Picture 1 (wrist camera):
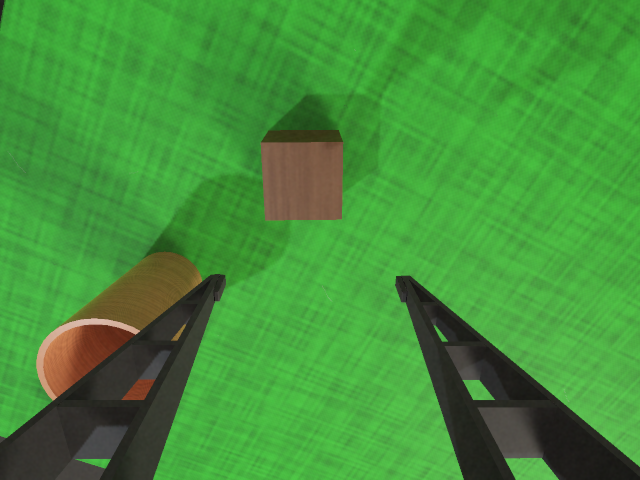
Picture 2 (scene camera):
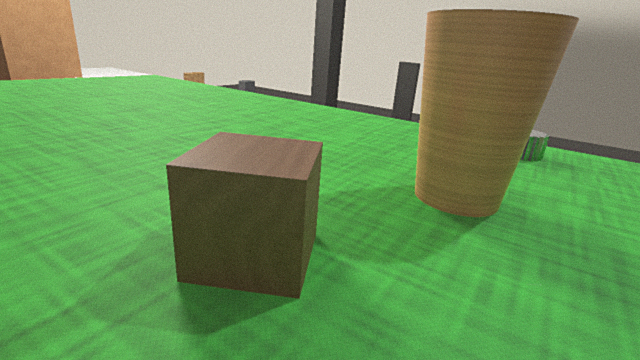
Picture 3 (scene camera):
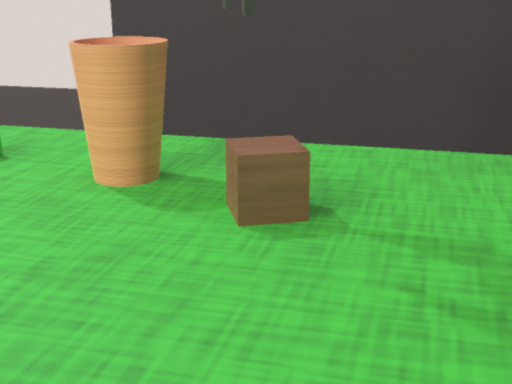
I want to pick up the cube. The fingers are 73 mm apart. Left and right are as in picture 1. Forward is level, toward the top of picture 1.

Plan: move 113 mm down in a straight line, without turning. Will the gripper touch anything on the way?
No
